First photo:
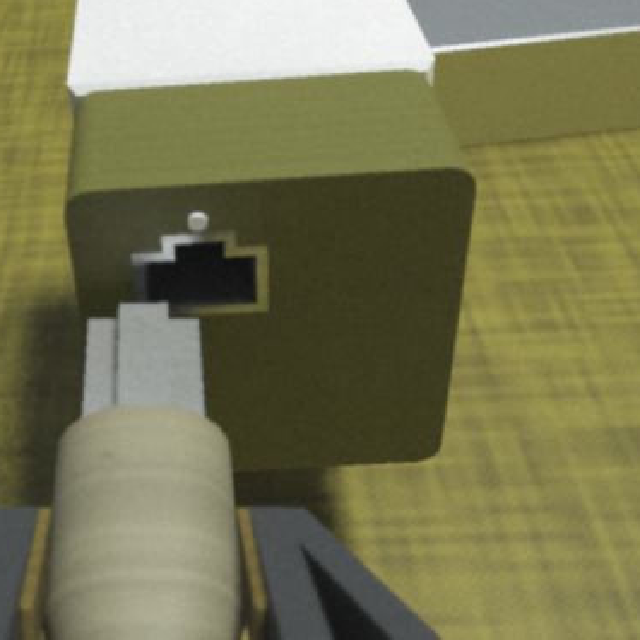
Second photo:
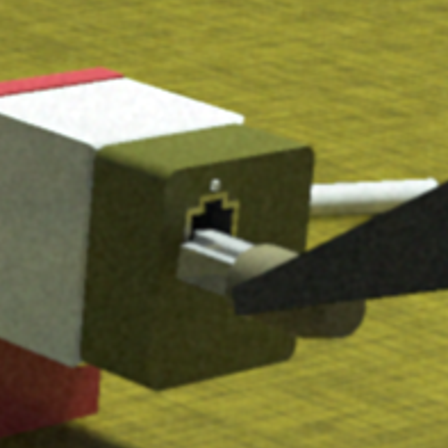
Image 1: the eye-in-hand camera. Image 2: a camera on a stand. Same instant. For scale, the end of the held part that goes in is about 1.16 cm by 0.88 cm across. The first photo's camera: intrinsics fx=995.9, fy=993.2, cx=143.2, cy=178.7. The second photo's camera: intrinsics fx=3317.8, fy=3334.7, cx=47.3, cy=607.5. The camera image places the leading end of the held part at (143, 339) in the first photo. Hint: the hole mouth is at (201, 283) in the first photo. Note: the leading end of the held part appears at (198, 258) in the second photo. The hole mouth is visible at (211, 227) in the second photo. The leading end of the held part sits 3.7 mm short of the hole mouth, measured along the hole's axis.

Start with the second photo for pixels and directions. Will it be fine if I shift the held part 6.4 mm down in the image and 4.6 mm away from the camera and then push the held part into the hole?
No. That move goes the wrong way. Roll the held part 5 deg counterclockwise, as seen from its rear end. Shift the held part 6.4 mm up in the image and 4.6 mm away from the camera. Then slide it straight in.
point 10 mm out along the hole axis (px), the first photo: (206, 348)
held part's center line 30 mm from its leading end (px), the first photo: (143, 593)
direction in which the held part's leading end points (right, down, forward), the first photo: [0.00, -0.58, 0.82]
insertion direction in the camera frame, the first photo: [0.00, -0.58, 0.82]
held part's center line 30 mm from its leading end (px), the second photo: (310, 300)
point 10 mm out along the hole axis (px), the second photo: (247, 240)
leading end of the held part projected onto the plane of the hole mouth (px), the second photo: (185, 253)
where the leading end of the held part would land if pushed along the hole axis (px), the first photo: (143, 315)
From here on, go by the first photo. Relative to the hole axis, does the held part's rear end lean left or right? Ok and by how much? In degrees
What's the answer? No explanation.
0 deg
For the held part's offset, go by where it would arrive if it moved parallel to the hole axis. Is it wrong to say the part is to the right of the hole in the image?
Yes
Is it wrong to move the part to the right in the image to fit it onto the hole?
No
